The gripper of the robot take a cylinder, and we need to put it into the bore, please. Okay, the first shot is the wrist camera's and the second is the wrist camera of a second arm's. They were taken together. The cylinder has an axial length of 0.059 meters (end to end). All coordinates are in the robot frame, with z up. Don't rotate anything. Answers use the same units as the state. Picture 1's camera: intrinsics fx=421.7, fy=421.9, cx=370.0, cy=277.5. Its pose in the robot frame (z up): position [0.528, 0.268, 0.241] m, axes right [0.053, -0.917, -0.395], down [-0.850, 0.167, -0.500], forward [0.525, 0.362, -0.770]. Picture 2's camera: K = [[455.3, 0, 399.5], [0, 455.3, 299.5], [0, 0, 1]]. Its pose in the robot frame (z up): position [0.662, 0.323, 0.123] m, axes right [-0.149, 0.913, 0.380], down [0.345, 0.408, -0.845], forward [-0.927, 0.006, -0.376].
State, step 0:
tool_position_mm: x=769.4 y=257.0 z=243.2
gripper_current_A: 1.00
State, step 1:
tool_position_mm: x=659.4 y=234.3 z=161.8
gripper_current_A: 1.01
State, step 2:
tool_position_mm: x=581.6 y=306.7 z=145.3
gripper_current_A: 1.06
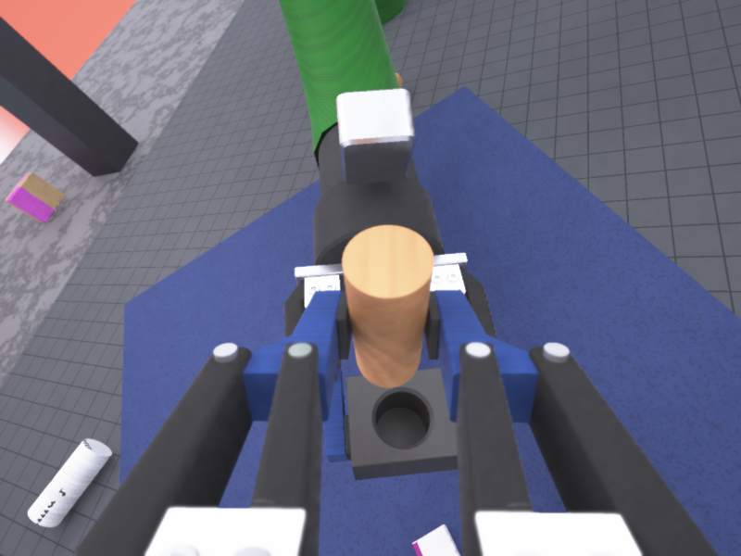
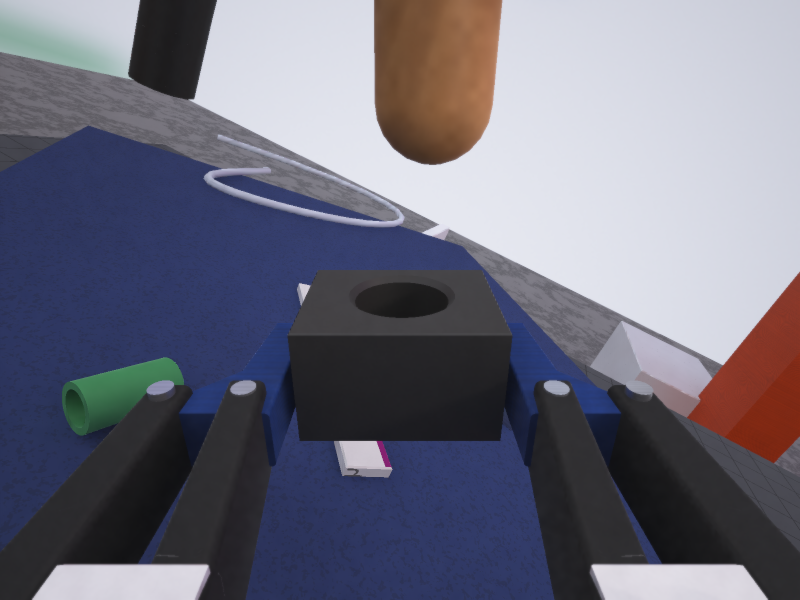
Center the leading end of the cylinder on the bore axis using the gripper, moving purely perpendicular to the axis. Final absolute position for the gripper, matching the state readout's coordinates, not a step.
x=574.6 y=300.7 z=143.4

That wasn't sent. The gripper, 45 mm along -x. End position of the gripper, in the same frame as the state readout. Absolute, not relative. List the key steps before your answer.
Now at x=581.6 y=306.7 z=145.3
Move by x=-45.0 y=0.0 z=0.0
x: 581.6 - 45.0 = 536.6
y: 306.7 + 0.0 = 306.7
z: 145.3 + 0.0 = 145.3
Answer: x=536.6 y=306.7 z=145.3

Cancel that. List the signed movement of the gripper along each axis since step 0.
x=-187.8 y=49.7 z=-97.9
